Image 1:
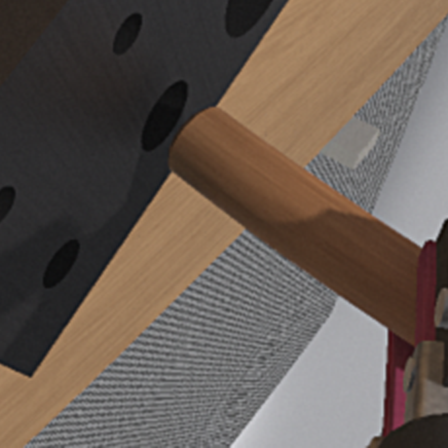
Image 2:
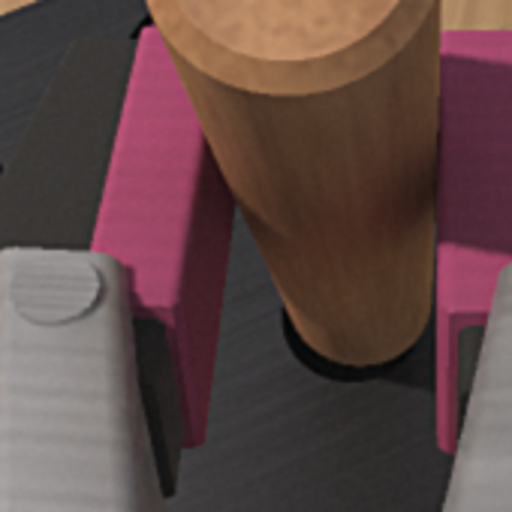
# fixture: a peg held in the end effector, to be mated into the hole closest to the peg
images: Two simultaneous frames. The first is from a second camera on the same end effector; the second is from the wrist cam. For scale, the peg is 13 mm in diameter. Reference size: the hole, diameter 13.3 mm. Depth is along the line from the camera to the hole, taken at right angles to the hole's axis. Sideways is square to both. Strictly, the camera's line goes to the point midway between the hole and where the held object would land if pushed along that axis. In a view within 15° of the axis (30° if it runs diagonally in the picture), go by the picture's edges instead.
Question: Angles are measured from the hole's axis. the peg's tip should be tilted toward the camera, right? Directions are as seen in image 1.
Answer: yes
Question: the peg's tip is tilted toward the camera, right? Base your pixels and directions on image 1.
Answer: no
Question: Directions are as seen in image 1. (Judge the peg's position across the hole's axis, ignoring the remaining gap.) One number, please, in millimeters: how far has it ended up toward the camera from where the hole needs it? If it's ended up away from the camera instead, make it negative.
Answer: -0.8 mm
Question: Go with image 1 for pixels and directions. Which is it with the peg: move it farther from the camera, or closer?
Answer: Move it closer to the camera, 0.8 mm.
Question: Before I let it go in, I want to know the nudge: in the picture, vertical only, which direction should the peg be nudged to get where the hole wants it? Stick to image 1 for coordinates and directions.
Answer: Up
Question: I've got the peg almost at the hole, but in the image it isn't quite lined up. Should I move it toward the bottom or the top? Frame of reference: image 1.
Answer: top
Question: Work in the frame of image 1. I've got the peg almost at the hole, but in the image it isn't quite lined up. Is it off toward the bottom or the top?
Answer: bottom
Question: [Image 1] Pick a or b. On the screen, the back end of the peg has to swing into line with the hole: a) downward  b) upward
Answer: b
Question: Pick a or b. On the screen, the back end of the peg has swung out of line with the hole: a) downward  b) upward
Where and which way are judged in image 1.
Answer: a
